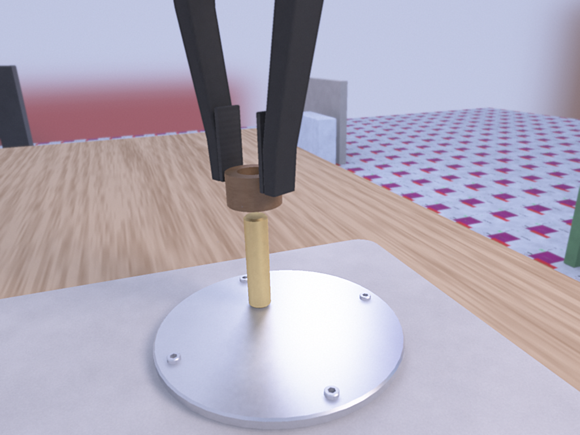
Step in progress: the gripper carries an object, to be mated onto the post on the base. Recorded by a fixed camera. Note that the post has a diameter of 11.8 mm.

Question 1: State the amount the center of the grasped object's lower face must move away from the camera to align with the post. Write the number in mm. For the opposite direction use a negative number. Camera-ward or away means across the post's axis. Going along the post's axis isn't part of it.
-0.6
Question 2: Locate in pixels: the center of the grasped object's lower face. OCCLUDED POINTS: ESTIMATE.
[254, 203]
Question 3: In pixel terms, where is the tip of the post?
[255, 215]
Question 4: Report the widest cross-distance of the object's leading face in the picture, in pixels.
55 px
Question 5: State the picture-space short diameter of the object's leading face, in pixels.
17 px
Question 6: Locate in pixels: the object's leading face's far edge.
[254, 195]
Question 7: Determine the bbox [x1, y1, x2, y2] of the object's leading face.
[226, 195, 282, 212]
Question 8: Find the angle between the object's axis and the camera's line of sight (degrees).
72°
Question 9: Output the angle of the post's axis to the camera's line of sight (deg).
70°
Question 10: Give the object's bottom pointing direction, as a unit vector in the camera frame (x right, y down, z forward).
[0.02, 0.94, 0.35]
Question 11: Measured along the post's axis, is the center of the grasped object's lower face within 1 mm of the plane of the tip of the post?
No
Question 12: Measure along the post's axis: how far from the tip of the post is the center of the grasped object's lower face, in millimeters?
6.1 mm
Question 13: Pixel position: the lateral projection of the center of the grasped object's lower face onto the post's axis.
[254, 203]
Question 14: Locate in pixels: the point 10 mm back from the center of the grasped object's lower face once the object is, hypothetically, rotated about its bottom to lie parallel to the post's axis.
[253, 183]
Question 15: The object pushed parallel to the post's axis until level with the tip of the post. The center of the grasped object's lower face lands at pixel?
[255, 215]
